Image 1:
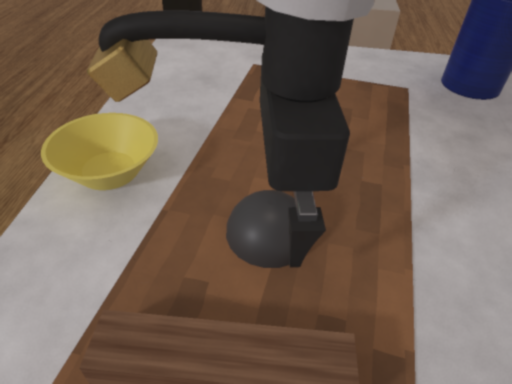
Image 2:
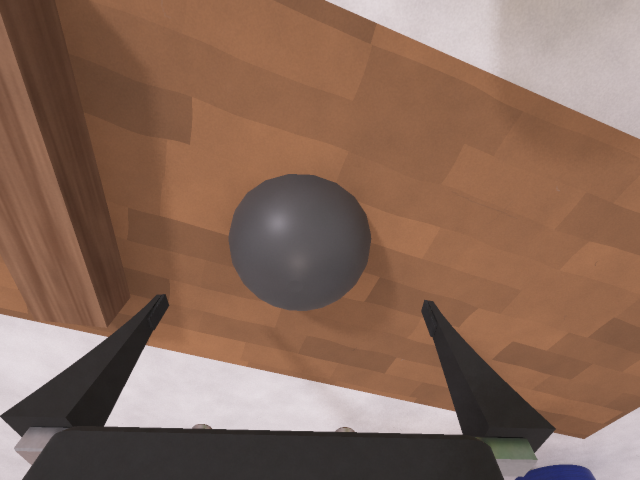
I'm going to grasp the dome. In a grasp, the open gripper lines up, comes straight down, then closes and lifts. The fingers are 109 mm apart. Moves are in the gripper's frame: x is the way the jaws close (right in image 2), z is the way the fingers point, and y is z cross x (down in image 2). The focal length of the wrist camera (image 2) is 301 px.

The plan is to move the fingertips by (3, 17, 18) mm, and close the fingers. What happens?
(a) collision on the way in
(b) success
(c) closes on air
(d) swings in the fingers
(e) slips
e

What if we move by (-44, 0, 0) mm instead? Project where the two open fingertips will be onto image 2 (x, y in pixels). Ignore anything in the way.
(64, 297) and (319, 302)

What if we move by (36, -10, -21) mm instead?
(236, 323) and (546, 330)

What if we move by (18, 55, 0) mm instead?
(227, 376) and (434, 381)

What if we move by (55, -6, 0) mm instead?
(295, 292) and (556, 298)

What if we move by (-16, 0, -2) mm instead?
(126, 302) and (385, 308)

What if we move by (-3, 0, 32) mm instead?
(189, 255) and (399, 260)

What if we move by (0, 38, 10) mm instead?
(194, 339) and (402, 344)
